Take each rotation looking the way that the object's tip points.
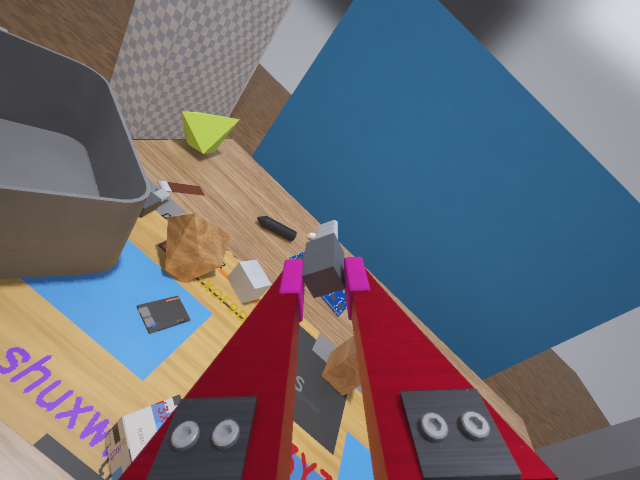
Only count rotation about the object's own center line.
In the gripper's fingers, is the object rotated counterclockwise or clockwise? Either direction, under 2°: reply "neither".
Counterclockwise
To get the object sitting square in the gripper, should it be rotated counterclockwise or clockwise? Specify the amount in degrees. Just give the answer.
22° clockwise
